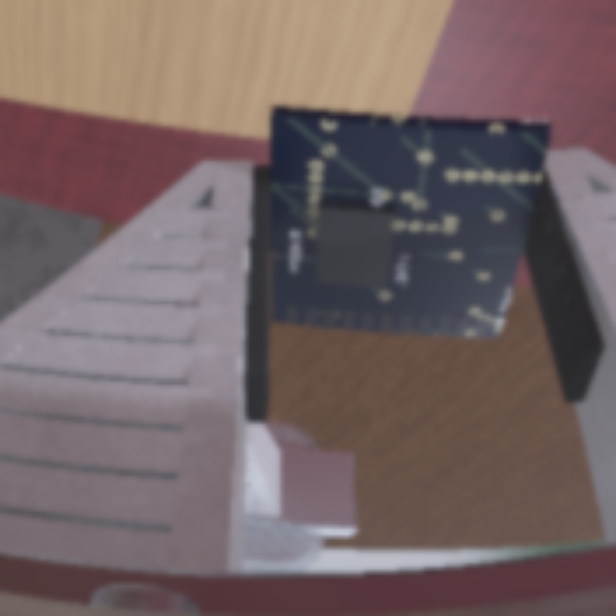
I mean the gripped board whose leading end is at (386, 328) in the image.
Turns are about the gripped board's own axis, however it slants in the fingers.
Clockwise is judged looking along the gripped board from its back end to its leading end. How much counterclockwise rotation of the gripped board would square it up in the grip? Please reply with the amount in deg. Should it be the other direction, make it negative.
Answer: +8
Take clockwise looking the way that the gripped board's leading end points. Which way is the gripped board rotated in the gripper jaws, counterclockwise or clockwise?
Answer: clockwise
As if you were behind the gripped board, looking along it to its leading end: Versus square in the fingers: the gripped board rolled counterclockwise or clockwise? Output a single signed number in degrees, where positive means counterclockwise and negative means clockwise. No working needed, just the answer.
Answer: -8
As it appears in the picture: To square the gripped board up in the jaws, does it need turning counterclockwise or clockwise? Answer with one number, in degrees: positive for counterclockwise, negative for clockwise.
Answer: +8
